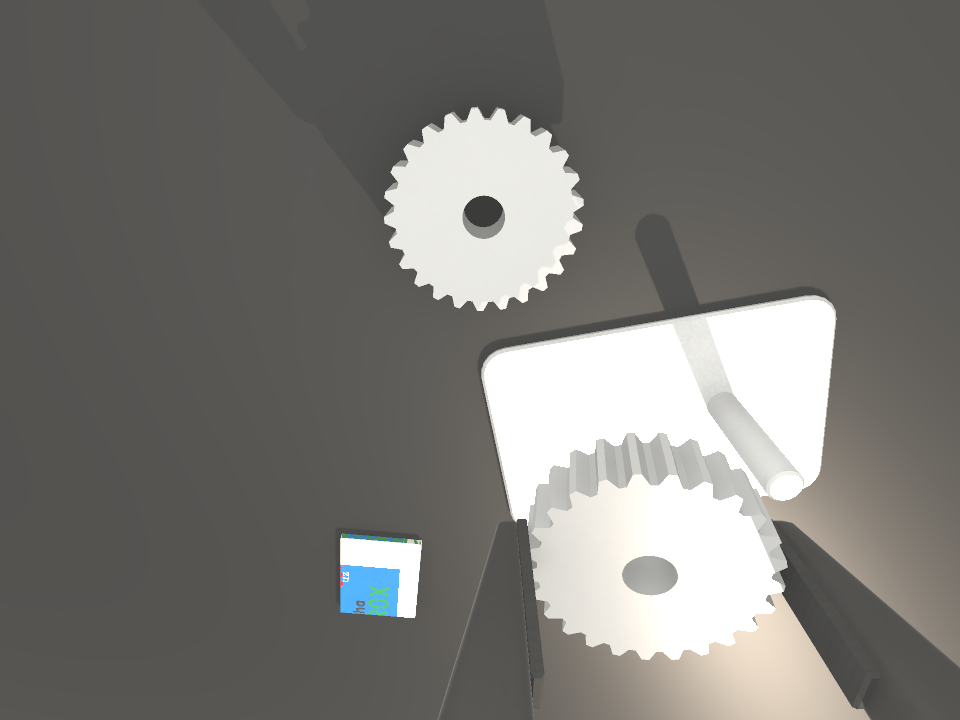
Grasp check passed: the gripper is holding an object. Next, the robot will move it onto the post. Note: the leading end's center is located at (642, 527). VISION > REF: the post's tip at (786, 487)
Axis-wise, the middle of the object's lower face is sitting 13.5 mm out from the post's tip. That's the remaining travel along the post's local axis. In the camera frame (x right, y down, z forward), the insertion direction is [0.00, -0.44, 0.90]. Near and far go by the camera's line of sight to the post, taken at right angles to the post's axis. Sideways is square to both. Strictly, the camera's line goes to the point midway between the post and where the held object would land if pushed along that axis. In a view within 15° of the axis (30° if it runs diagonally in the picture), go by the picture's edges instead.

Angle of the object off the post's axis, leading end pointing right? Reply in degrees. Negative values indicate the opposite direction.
7
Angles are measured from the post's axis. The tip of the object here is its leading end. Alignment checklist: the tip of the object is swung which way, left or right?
right
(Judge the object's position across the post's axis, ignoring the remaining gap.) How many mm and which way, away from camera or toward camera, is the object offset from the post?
19.7 mm toward the camera.
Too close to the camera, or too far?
Too close.
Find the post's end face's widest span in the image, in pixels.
34
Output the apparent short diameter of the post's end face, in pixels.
24
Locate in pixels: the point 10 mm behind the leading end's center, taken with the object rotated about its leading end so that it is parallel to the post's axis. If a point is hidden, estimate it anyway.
(658, 571)
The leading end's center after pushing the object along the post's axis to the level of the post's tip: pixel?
(624, 479)
